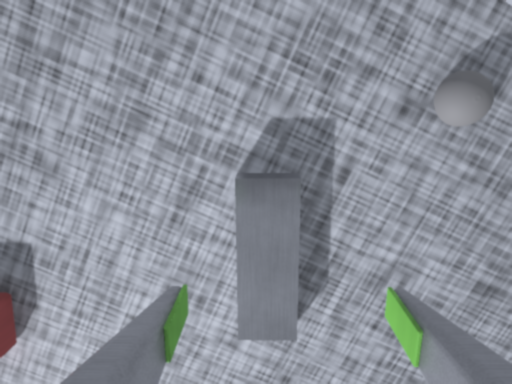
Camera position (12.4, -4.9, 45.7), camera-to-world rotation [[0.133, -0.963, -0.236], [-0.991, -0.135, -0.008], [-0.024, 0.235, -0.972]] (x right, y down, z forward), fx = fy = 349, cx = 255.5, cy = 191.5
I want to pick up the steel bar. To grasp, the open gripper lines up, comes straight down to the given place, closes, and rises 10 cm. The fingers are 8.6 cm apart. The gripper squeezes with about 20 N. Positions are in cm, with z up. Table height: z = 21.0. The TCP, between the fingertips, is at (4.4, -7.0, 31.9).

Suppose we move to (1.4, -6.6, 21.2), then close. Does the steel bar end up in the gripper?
Yes.

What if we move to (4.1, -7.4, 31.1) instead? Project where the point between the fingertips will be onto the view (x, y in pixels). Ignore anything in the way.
(293, 298)

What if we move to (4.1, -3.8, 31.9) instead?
(213, 297)

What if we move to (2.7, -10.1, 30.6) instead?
(343, 326)

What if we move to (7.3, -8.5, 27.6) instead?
(316, 213)
